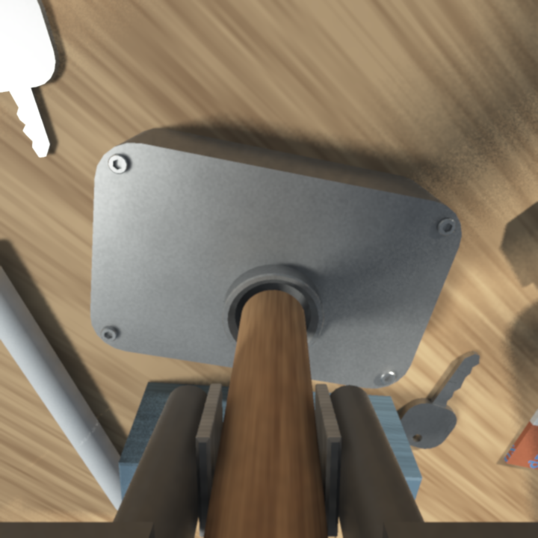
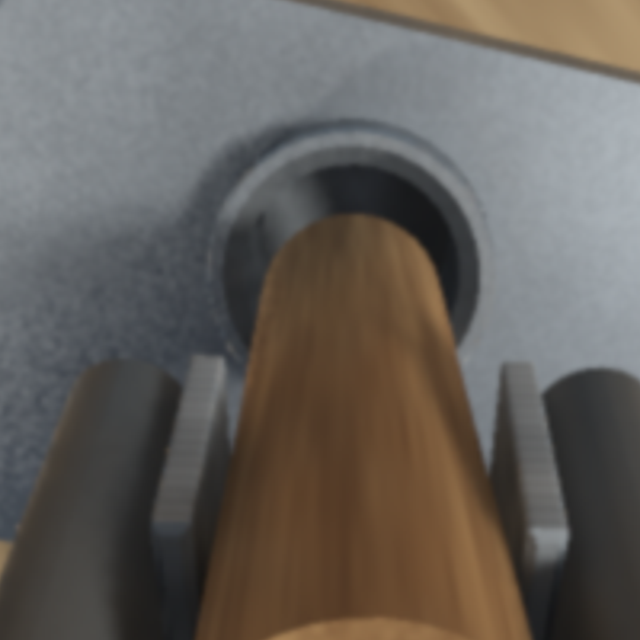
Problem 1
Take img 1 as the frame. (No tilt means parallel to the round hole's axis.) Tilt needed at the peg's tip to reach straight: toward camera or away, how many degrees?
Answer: Toward, 2°

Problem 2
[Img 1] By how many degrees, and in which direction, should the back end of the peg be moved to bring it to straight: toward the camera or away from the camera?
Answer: 2°, away from the camera

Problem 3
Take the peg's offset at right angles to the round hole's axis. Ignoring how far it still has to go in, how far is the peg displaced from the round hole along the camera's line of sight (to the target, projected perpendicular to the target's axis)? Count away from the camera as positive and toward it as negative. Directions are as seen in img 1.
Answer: -1.6 mm

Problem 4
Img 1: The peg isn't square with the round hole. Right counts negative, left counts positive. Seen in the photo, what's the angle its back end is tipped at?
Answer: 2°
